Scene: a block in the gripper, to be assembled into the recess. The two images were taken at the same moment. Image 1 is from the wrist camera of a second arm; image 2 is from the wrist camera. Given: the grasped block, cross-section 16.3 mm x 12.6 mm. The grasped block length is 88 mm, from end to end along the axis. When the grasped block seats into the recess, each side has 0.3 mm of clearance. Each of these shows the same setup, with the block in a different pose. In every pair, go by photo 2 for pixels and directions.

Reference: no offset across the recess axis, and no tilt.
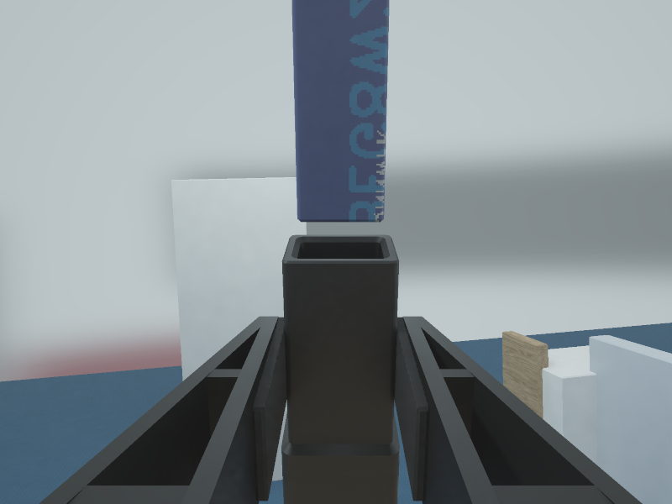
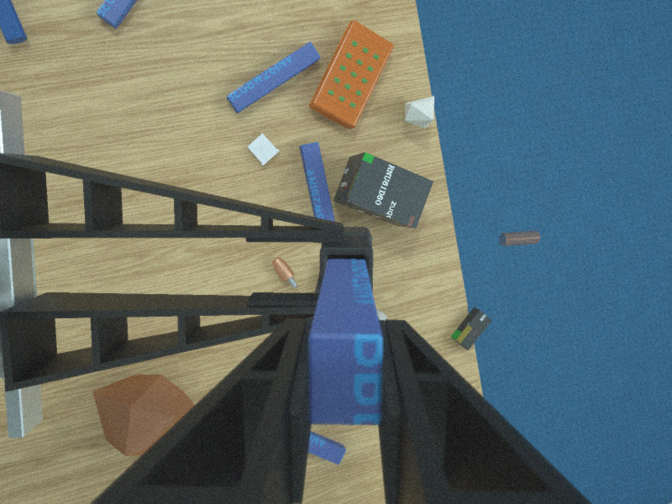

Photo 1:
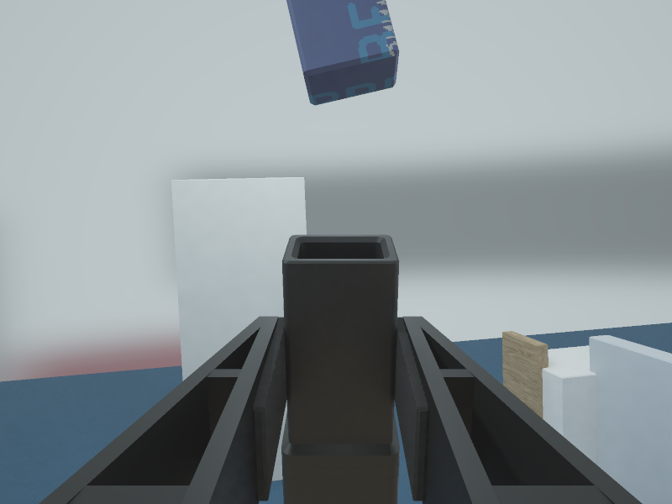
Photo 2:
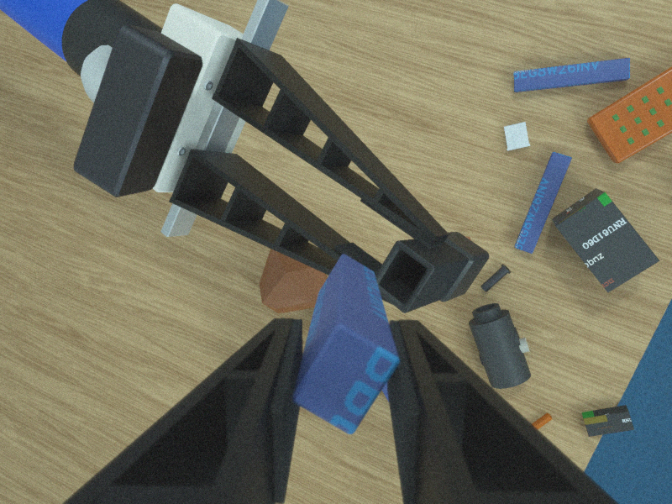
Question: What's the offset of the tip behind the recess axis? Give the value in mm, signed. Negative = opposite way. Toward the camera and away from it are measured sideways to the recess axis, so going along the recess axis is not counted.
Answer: 5
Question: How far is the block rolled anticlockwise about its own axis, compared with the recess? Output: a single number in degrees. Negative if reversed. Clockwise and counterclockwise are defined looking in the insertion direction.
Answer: 0.3
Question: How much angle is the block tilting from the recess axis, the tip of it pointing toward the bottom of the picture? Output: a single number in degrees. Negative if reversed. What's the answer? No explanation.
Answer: -10.9
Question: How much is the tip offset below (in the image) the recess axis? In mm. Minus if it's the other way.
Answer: -2
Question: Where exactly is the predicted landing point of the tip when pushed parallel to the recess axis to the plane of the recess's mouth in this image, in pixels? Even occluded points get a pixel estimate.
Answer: [388, 274]
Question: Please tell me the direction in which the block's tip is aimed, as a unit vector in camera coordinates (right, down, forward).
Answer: [0.01, -0.14, 0.99]
